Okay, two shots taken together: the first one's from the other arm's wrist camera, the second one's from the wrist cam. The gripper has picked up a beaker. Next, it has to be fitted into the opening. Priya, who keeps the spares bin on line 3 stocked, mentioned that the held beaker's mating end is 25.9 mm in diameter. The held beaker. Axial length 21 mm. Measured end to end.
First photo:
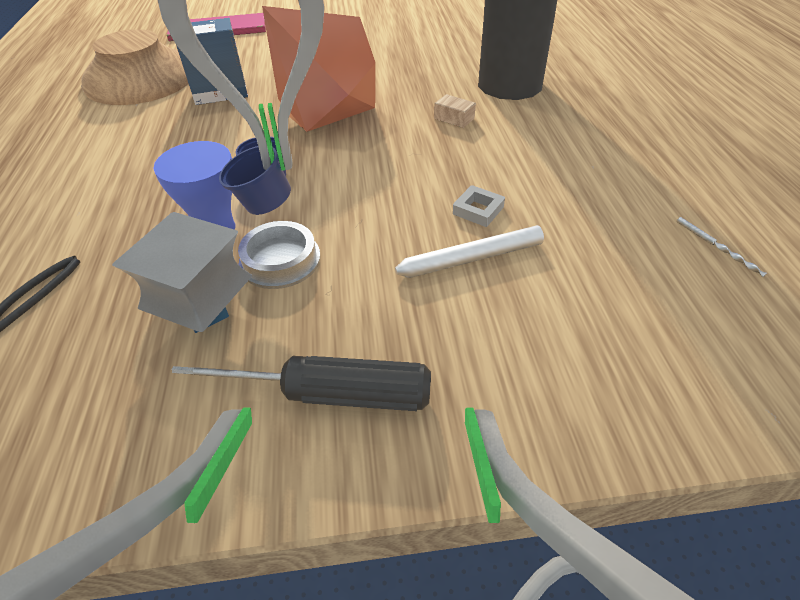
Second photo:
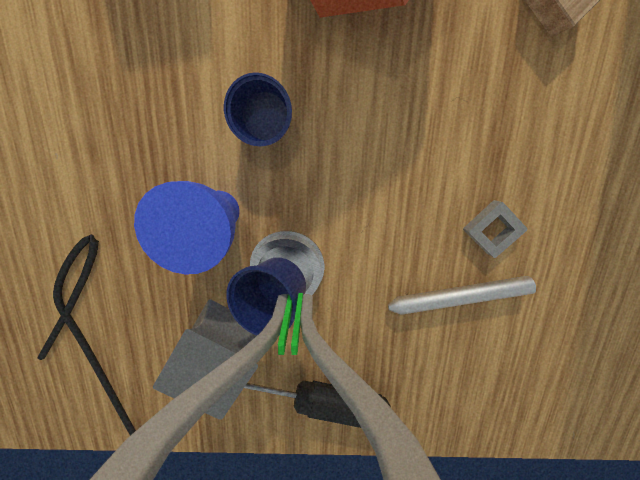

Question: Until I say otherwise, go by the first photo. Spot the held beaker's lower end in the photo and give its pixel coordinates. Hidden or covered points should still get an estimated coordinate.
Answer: (268, 197)
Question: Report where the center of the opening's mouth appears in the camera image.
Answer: (276, 244)
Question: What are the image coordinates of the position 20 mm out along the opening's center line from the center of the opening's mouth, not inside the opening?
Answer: (269, 216)
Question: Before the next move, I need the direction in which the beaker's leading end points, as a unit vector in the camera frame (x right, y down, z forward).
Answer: [0.31, 0.61, 0.73]
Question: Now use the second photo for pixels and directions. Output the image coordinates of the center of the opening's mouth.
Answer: (285, 273)
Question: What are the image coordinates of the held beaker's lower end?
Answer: (280, 282)
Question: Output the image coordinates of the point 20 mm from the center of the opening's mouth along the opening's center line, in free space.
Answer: (281, 288)
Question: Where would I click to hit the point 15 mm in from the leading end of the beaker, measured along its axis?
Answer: (266, 297)
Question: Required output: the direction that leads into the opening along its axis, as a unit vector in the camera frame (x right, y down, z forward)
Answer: [0.00, -0.27, 0.96]
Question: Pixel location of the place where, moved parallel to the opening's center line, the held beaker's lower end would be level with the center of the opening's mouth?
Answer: (286, 262)
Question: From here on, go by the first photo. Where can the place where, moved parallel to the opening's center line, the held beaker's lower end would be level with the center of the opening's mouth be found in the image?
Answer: (278, 236)
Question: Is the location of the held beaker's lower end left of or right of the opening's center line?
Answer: right
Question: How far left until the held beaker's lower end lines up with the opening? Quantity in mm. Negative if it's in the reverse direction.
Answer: +2.1
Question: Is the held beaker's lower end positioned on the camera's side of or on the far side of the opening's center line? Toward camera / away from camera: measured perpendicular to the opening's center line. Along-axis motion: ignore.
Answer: far side
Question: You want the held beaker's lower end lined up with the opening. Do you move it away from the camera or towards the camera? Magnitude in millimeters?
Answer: 6.4 mm towards
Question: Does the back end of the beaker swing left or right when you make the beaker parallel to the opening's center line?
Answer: right
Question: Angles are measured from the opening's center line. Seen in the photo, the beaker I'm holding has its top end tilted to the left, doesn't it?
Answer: Yes
